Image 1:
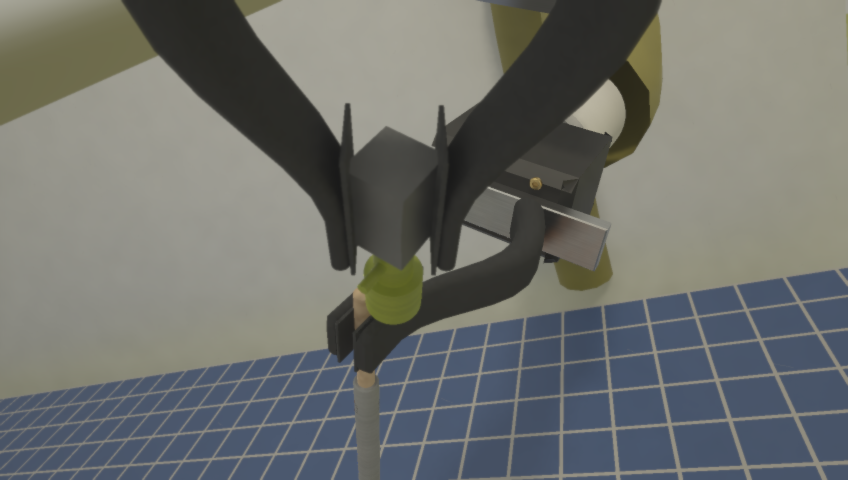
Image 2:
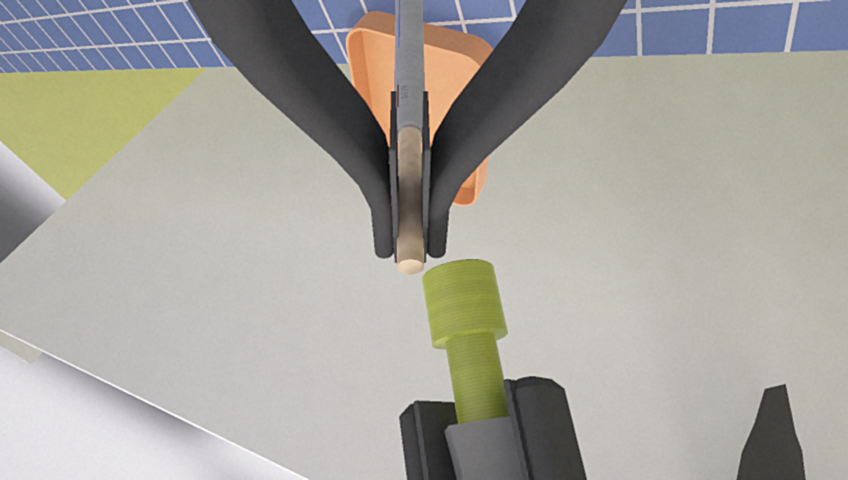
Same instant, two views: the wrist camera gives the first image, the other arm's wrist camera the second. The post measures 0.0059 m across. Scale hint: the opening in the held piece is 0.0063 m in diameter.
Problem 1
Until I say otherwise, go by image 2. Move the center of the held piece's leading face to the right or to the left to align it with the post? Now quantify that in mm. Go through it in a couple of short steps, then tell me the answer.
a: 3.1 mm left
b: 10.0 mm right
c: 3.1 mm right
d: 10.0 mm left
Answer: Leading end at (457, 272), post at (410, 267)
Gap along the axis ≈ 2.0 mm
Pushed straight on, it lands at (457, 264)
Its miss has a component of 46.6 px to the right
Scale that way ≈ 4.68 px/mm
Offset = 46.6 / 4.68 = 10.0 mm
So: d
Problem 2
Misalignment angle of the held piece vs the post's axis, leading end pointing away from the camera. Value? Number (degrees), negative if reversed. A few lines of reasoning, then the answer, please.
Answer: If it were straight, the held piece would be seen about 58° from end-on
It's seen about 71° from end-on
Its rear end leans 71 - 58 = 13° further from the camera, so its leading end points nearer to the camera
So: -13
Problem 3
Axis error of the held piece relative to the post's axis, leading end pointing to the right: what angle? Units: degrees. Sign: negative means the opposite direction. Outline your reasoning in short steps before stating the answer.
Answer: Leading end at (457, 272)
30 mm back along its center line: (485, 420)
If it were straight, that would be at (466, 414)
The difference has a component of 20.2 px to the right
At about 5.44 px/mm, that's 20.2 / 5.44 = 3.7 mm
Its rear end leans asin(3.7 / 30) = 7° that way, so its leading end points to the left
So: -7
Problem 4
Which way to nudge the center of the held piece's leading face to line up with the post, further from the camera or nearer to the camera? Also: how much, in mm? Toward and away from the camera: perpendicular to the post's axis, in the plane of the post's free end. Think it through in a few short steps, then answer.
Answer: Image 2: leading end at (457, 272), post at (410, 267)
Image 1: leading end at (393, 300), post at (363, 293)
Let g be the gap along the axis, d the offset away from image 2's camera, and s the offset to the right in image 2
s ≈ 10.0 mm
In image 2 it looks 1.2 mm out along the axis: 0.84 g + 0.54 d - 0.03 s = 1.2
In image 1 it looks -2.4 mm out along the axis: 0.72 g - 0.56 d - 0.4 s = -2.4
Solving: g = 2.0 mm, d = -0.3 mm
So: Further, 0.3 mm
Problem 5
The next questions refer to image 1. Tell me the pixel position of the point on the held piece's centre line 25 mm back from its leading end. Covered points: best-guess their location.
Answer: (393, 246)
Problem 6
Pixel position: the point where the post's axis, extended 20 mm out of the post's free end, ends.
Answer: (361, 238)
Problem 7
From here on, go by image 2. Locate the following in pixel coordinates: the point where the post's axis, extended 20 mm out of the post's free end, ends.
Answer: (410, 354)
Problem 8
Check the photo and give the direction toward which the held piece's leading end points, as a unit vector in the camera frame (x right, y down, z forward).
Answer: [-0.15, -0.91, 0.39]
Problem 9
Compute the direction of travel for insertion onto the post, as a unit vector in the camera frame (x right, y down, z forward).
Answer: [-0.02, -0.81, 0.58]
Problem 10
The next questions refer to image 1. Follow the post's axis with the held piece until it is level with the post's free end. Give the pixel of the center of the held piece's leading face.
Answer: (393, 305)
